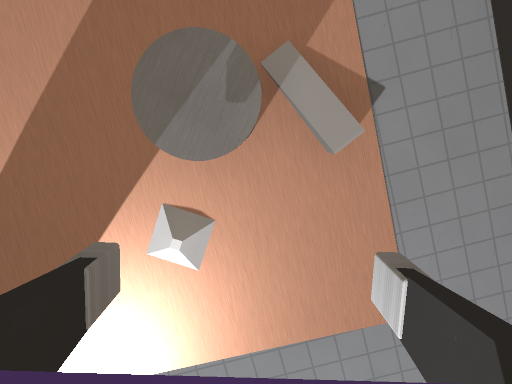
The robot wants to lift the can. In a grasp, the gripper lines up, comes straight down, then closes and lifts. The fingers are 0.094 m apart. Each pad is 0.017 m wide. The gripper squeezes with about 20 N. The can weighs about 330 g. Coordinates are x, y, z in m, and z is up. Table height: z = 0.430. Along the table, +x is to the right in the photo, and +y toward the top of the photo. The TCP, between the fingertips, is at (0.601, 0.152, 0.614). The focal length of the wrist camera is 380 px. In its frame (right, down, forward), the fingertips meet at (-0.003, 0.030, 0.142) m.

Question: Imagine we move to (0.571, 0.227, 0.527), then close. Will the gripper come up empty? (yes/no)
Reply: no
